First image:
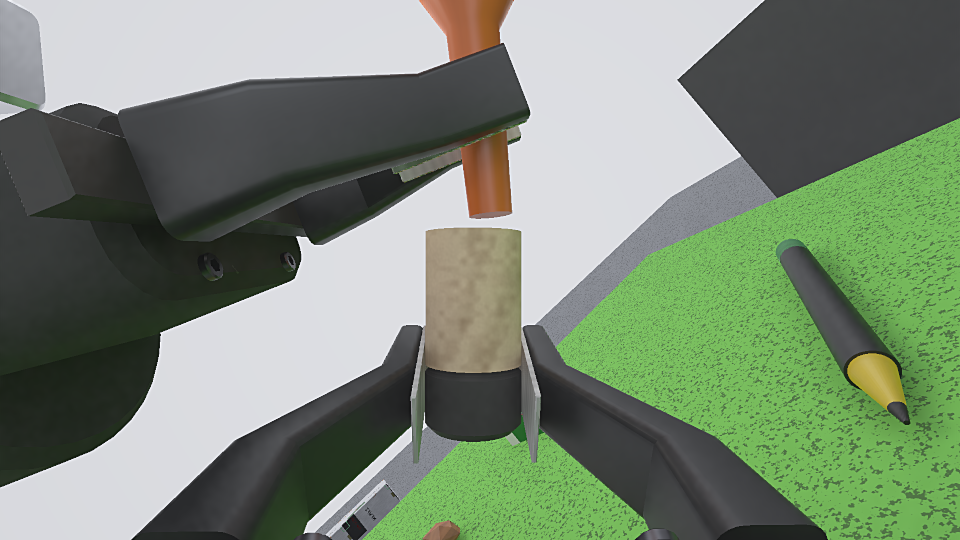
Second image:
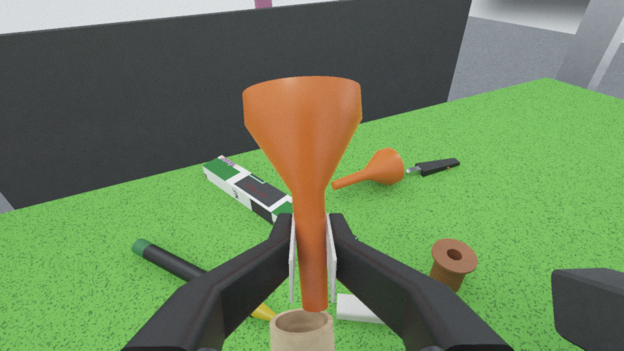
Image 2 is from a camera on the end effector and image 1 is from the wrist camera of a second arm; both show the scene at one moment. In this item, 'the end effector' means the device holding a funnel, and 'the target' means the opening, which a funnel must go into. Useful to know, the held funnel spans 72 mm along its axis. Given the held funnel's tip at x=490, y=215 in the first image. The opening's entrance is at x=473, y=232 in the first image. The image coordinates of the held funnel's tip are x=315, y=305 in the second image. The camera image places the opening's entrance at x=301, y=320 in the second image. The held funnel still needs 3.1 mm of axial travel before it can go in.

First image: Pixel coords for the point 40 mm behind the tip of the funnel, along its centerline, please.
x=472, y=27
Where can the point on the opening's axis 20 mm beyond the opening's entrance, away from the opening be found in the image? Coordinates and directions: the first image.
x=473, y=141
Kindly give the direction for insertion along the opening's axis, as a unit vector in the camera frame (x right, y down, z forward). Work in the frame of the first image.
[0.00, 1.00, -0.02]
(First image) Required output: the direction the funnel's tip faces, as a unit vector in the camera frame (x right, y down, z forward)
[0.10, 0.99, -0.04]
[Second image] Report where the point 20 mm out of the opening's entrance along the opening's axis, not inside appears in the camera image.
x=298, y=258
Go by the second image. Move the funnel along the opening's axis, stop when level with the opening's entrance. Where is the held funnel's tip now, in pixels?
x=315, y=315
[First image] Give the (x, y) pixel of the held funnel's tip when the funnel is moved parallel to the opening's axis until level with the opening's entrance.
x=490, y=230
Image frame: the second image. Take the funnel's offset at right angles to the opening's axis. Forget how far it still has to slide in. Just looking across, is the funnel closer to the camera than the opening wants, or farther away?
farther away
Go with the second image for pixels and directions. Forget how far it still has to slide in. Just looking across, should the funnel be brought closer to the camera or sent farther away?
closer
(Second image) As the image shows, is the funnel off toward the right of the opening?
Yes
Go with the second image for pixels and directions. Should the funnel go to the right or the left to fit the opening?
It should go to the left.
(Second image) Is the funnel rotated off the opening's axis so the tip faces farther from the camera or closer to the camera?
Farther
